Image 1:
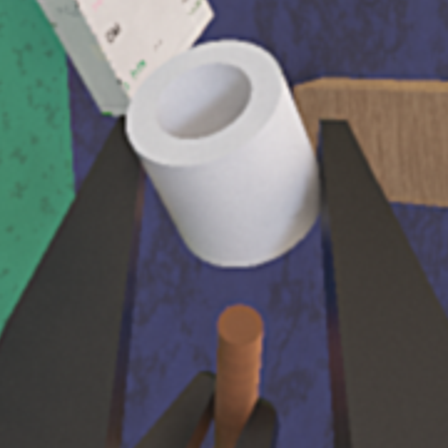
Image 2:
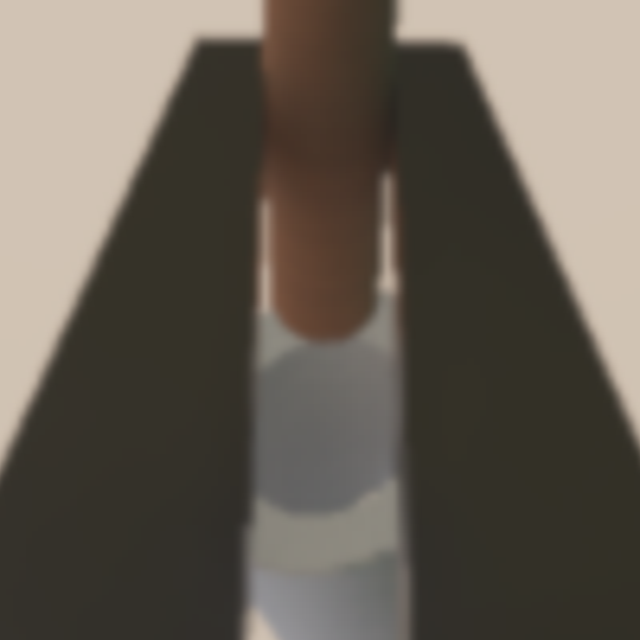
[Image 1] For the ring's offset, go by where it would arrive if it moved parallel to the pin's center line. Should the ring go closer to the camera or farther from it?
Closer

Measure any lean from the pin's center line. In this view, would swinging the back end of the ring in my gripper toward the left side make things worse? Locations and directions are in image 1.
Yes

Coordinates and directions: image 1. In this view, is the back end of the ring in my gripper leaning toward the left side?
Yes
